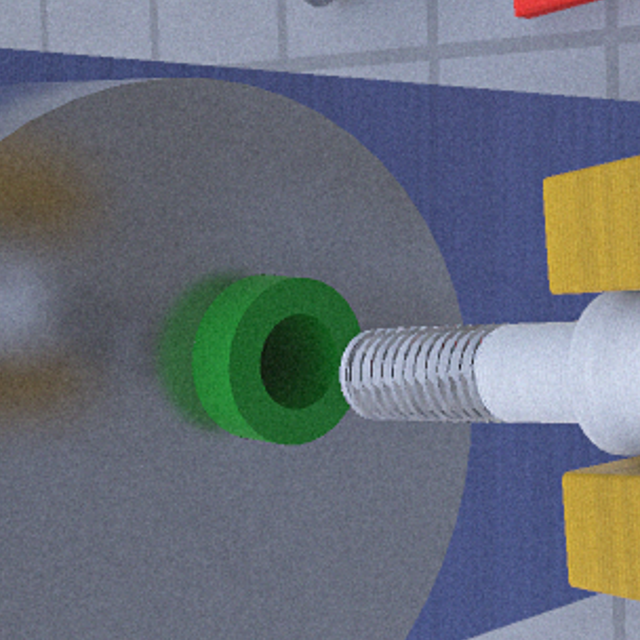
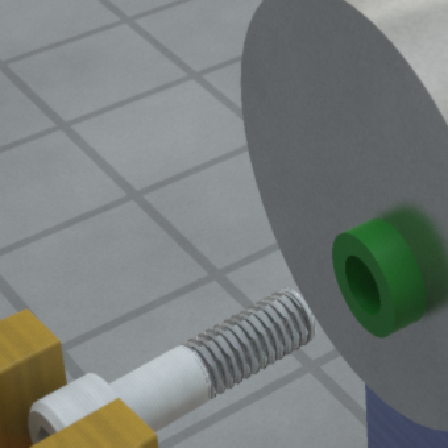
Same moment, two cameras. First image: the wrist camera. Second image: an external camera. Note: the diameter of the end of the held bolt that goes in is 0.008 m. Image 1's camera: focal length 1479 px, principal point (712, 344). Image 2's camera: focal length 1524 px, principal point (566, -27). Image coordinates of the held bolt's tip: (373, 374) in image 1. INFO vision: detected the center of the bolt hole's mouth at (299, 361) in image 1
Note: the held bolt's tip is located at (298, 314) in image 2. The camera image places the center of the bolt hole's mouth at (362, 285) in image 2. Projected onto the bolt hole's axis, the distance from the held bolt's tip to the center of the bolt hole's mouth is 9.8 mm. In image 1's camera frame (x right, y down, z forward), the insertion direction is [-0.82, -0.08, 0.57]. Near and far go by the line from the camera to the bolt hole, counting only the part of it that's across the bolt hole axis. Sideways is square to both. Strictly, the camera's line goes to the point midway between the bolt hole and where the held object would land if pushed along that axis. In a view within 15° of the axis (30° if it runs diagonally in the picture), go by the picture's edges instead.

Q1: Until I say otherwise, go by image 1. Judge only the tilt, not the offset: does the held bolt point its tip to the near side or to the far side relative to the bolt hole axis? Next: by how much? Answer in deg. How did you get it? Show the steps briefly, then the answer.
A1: Tip at (373, 374)
20 mm back along its center line: (548, 372)
If it were straight, that would be at (550, 398)
The difference has a component of 5.2 px to the near side
At about 8.45 px/mm, that's 5.2 / 8.45 = 0.6 mm
Its back end leans asin(0.6 / 20) = 2° that way, so its tip points to the far side
Answer: Far side, 2°

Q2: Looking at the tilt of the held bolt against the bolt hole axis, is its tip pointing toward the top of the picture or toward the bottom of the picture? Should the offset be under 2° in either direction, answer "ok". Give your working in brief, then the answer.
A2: Tip at (373, 374)
20 mm back along its center line: (548, 372)
If it were straight, that would be at (550, 398)
The difference has a component of 24.9 px toward the top of the picture
At about 12.9 px/mm, that's 24.9 / 12.9 = 1.9 mm
Its back end leans asin(1.9 / 20) = 5° that way, so its tip points toward the bottom of the picture
Answer: Down

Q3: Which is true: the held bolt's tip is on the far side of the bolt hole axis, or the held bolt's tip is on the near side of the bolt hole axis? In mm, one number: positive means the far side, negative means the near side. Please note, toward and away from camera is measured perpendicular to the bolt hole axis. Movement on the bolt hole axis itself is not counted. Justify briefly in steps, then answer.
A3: Image 1: tip at (373, 374), bolt hole at (299, 361)
Image 2: tip at (298, 314), bolt hole at (362, 285)
Let g be the gap along the axis, d the offset away from image 1's camera, and s the offset downward in image 1
s ≈ 0.3 mm
In image 1 it looks 6.2 mm out along the axis: 0.64 g + 0.77 d = 6.2
In image 2 it looks 9.0 mm out along the axis: 0.91 g + 0.34 d + 0.22 s = 9.0
Solving: g = 9.9 mm, d = -0.2 mm
Answer: -0.2

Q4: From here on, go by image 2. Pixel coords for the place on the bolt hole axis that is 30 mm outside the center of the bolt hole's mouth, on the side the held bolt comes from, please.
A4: (156, 384)

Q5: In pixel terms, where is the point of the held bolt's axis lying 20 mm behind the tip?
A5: (165, 389)

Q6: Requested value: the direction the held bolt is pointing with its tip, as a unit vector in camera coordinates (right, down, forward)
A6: [0.70, -0.32, 0.65]

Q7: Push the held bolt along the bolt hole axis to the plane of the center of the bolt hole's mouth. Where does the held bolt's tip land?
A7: (361, 283)

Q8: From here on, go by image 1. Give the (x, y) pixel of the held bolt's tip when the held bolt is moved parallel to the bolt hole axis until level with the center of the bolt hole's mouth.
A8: (298, 364)

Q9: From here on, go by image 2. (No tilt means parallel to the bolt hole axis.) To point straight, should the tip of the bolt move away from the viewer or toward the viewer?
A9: toward

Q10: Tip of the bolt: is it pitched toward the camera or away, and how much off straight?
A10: Away, 5°
